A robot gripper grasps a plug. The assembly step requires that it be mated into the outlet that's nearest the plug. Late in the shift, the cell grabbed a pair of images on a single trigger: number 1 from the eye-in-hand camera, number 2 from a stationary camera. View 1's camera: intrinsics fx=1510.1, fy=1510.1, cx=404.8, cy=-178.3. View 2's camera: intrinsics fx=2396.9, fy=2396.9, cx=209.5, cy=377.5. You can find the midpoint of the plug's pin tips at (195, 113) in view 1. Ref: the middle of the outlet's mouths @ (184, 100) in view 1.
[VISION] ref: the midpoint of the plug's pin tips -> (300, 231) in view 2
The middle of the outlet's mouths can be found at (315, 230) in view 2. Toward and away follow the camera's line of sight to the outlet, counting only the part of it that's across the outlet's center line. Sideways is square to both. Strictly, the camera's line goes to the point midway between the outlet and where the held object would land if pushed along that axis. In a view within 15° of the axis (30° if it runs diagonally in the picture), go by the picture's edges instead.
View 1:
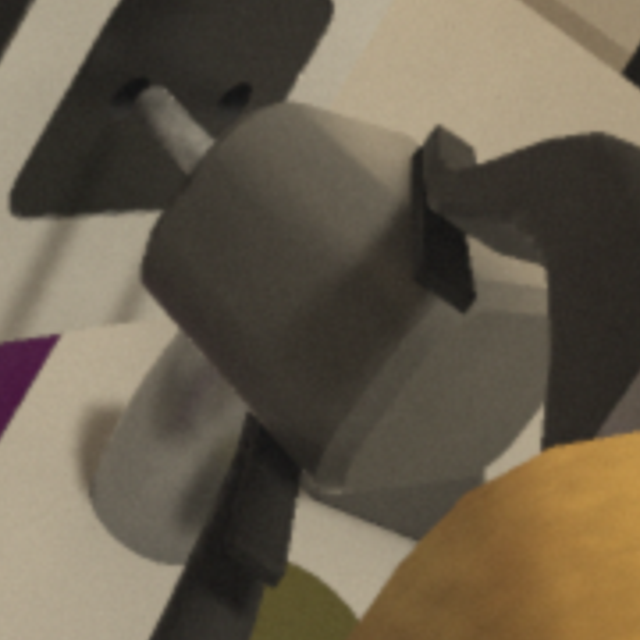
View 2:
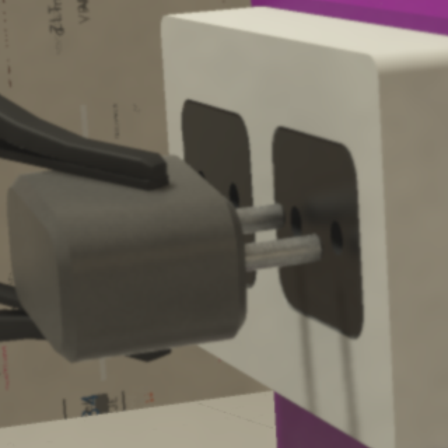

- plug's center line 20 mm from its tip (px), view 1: (307, 226)
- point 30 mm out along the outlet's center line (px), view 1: (364, 267)
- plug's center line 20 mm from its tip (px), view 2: (186, 247)
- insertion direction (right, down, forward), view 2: [0.95, -0.13, 0.30]
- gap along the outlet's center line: 2.5 mm
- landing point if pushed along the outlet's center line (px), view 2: (314, 229)
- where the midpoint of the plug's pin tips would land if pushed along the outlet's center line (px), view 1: (181, 100)

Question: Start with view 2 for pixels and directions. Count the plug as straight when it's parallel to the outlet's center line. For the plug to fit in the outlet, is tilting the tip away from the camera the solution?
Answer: Yes

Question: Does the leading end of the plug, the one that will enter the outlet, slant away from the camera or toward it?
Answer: toward

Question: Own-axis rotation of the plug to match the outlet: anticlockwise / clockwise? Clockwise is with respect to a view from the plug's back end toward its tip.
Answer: anticlockwise

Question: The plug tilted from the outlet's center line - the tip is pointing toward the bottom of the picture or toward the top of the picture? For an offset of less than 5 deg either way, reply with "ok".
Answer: ok

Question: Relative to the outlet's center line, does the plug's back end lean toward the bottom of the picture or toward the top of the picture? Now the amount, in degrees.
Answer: 1 deg down

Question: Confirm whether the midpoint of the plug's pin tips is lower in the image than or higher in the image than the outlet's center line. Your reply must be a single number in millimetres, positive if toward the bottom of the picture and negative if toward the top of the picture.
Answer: -0.1
